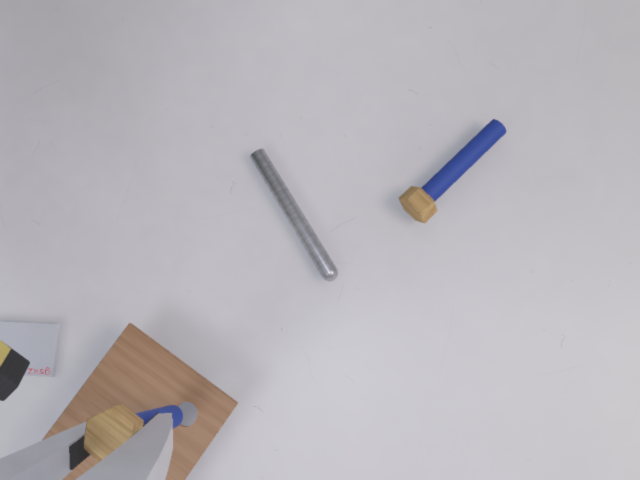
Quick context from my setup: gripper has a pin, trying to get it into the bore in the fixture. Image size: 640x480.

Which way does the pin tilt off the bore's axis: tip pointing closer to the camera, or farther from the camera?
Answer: Closer
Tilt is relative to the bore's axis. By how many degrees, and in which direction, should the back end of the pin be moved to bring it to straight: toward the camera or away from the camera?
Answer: 2°, toward the camera
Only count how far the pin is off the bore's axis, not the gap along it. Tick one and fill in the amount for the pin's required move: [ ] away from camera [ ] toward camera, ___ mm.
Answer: Toward camera, 3.1 mm
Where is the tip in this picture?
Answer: (171, 416)
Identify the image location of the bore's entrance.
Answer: (185, 414)
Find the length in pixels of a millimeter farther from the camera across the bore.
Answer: 2.6
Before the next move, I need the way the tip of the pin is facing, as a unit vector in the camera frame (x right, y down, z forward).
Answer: [0.08, 0.20, 0.98]
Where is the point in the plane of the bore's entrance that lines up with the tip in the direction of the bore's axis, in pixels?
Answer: (177, 414)
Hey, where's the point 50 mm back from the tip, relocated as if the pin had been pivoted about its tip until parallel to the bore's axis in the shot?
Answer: (122, 432)
